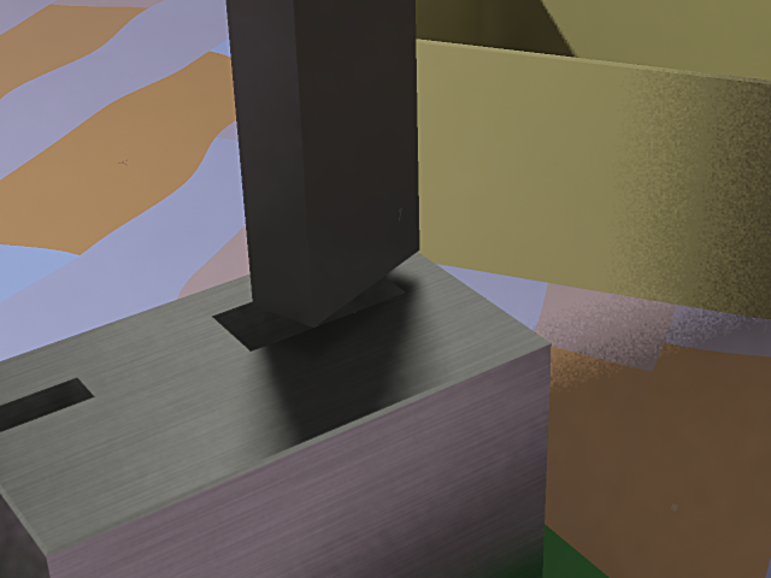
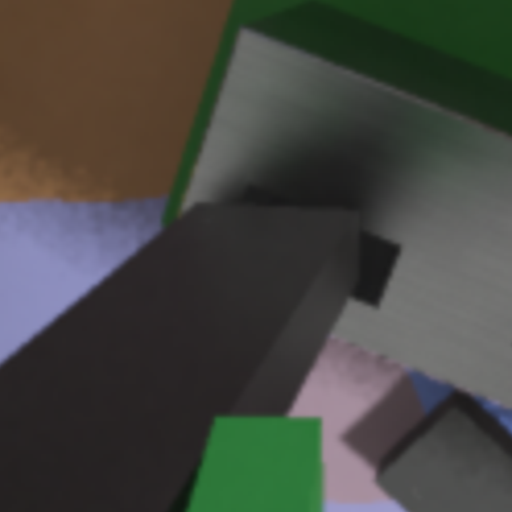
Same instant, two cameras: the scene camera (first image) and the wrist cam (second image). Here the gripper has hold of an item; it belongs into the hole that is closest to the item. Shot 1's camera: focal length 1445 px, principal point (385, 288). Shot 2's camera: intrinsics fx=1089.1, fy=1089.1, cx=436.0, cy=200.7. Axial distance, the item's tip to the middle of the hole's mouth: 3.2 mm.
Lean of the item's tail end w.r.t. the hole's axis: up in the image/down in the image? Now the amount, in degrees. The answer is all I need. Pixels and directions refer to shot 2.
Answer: 0 degrees

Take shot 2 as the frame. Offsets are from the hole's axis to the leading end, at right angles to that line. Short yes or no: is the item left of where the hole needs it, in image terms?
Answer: Yes

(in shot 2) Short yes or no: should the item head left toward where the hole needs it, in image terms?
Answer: No

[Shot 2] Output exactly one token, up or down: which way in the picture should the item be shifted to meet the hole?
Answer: down

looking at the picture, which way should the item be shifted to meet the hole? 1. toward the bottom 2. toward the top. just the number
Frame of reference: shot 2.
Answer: 1

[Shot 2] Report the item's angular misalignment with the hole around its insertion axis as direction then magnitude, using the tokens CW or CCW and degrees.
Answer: CCW 20

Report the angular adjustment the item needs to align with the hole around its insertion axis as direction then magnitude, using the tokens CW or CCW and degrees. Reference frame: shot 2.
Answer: CW 20

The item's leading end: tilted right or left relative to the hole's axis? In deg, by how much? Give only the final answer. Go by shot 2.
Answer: 0 degrees
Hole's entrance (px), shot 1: (309, 304)
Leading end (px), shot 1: (338, 276)
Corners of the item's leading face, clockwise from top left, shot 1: (252, 304), (360, 230), (419, 250), (313, 327)
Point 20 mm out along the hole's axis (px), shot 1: (303, 202)
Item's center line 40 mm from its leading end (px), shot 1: (327, 62)
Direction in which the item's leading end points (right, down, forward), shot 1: [0.03, 0.86, 0.52]
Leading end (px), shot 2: (277, 240)
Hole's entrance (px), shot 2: (313, 246)
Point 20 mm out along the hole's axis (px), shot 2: (288, 281)
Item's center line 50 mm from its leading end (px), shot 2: (191, 344)
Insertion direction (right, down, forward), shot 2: [0.10, -0.26, 0.96]
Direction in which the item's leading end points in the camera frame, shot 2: [0.10, -0.26, 0.96]
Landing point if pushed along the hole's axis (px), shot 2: (281, 235)
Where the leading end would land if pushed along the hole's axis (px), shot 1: (339, 292)
